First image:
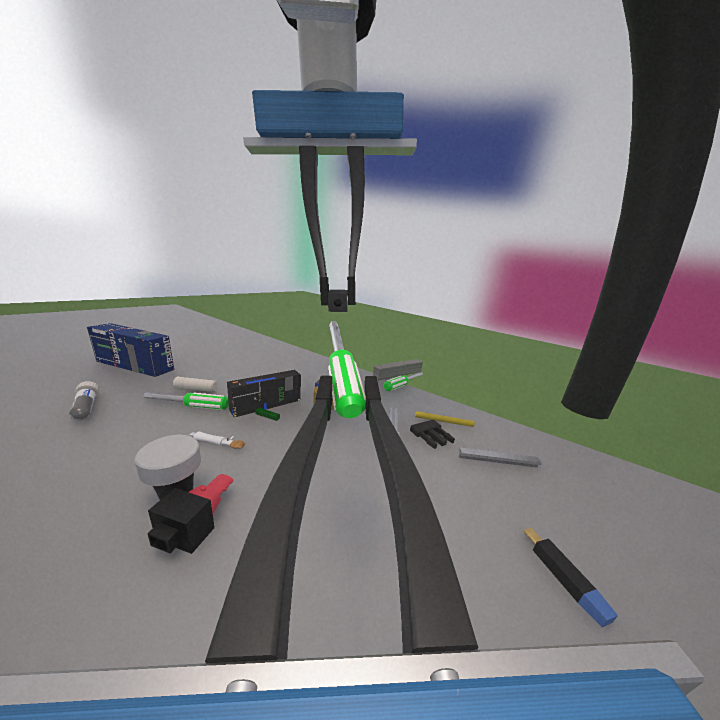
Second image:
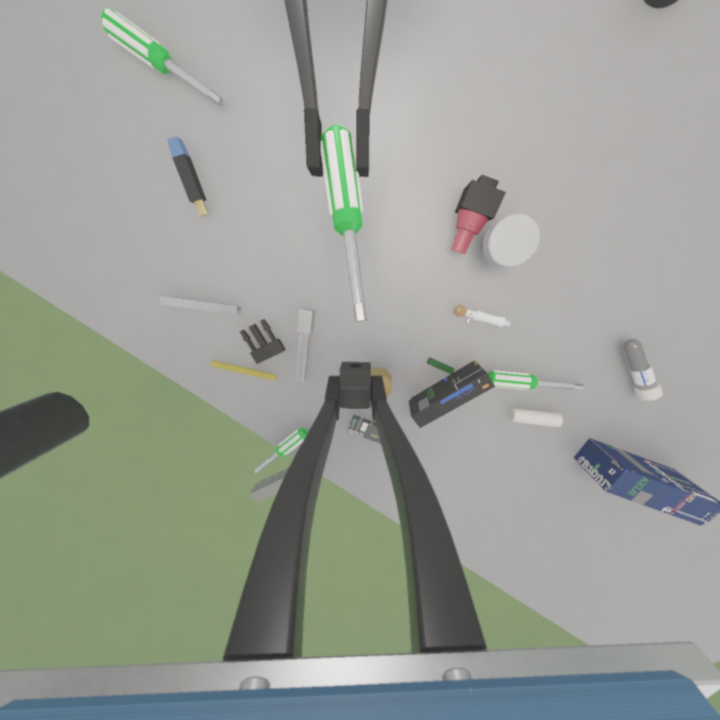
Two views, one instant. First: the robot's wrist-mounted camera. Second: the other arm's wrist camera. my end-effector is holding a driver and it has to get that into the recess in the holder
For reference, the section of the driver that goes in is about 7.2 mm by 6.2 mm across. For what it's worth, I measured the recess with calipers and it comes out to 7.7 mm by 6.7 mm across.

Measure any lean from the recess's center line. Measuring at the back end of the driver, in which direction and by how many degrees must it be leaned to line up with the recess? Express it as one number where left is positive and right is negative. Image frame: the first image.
+8°
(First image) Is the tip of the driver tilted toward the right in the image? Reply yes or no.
no
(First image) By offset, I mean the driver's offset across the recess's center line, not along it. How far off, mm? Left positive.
3.2 mm
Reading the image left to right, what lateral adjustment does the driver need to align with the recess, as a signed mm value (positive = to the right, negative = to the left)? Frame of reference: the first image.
+3.2 mm
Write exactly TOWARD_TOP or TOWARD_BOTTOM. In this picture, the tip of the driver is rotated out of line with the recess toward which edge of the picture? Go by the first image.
TOWARD_TOP
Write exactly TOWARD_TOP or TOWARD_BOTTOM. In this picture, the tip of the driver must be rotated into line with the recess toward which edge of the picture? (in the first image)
TOWARD_BOTTOM
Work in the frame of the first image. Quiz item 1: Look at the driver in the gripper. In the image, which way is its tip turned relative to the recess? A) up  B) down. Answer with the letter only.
A
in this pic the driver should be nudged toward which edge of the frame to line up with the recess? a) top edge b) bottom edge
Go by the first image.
a
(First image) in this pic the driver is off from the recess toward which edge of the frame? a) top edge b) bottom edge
b
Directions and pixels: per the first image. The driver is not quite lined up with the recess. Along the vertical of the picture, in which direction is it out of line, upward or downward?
Downward
